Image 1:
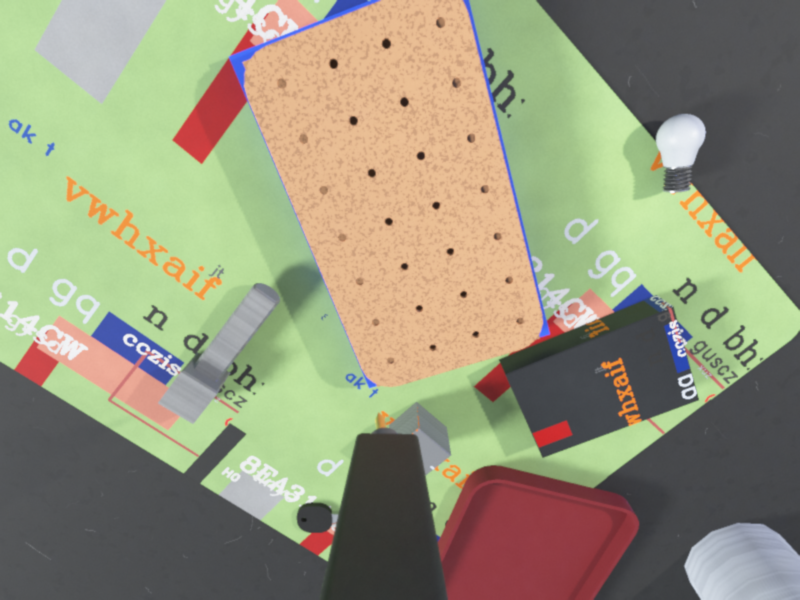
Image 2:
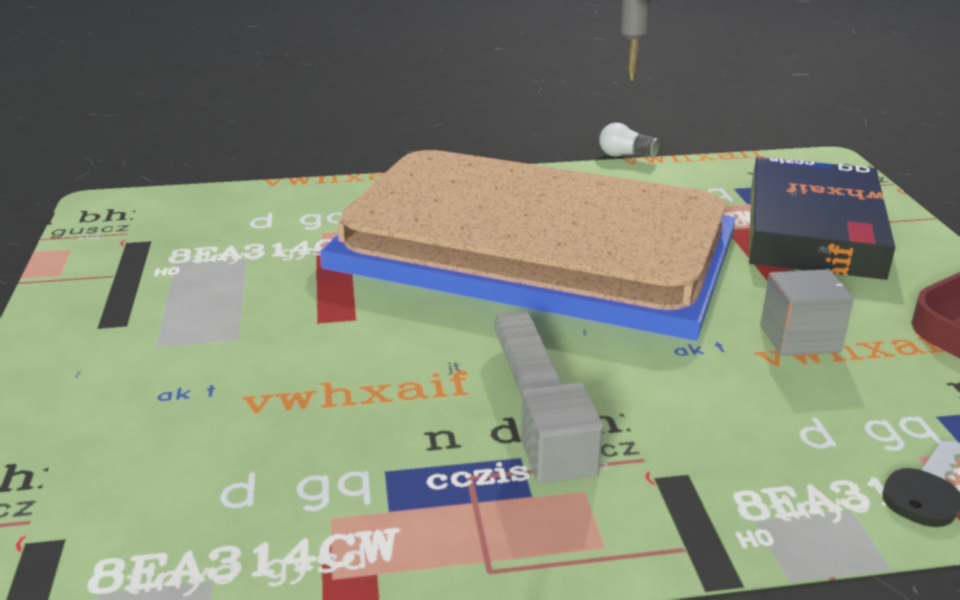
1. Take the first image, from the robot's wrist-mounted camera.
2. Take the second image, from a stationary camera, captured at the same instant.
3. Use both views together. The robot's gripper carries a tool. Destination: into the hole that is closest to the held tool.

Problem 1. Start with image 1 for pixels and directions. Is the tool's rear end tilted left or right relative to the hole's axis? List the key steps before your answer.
Leading end at (378, 412)
10 mm back along its center line: (381, 428)
If it were straight, that would be at (377, 431)
The difference has a component of 3.3 px right
At about 3.08 px/mm, that's 3.3 / 3.08 = 1.1 mm
Its rear end leans asin(1.1 / 10) = 6° that way, so its leading end points left
So: right
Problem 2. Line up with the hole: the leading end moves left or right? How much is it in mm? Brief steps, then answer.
Leading end at (378, 412), hole at (375, 322)
Gap along the axis ≈ 75.5 mm
Pushed straight in, it lands at (383, 322)
Its miss has a component of 7.8 px right
Scale that way ≈ 2.01 px/mm
Offset = 7.8 / 2.01 = 3.9 mm
So: 3.9 mm left
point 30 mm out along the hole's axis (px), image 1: (373, 350)
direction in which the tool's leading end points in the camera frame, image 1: [-0.13, -0.26, 0.96]
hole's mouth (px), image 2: (612, 253)
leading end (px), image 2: (632, 80)
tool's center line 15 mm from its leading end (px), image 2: (634, 41)
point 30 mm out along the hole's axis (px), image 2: (617, 189)
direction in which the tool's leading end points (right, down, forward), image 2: [0.00, 0.93, 0.38]
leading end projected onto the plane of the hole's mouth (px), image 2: (617, 250)
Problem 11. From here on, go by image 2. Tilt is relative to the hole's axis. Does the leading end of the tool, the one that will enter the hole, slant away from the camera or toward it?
toward
